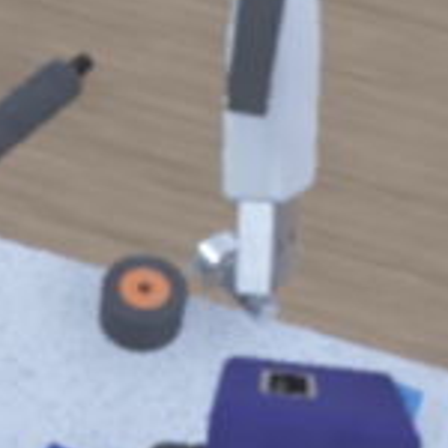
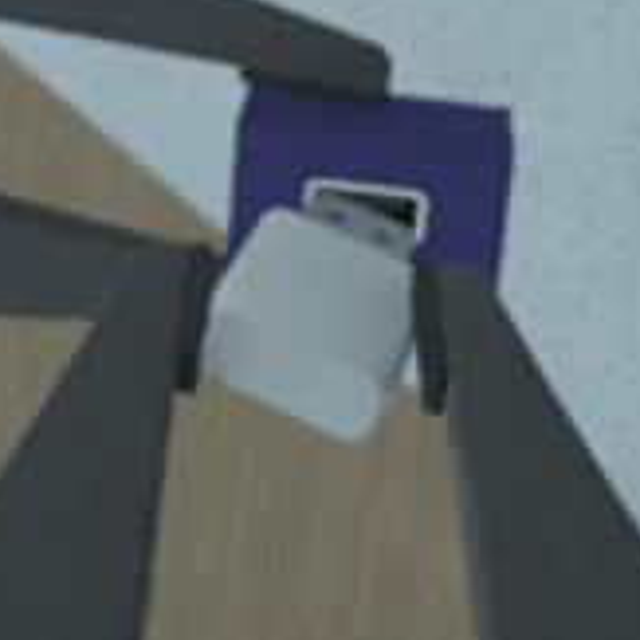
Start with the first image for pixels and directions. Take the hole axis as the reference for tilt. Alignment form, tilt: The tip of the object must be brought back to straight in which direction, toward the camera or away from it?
The tip must be brought back 7° toward the camera.
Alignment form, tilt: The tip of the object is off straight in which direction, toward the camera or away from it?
The tip is off straight by 7° away from the camera.
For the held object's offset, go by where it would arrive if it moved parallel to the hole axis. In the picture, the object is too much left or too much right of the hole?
Too much left
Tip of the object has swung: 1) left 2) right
2
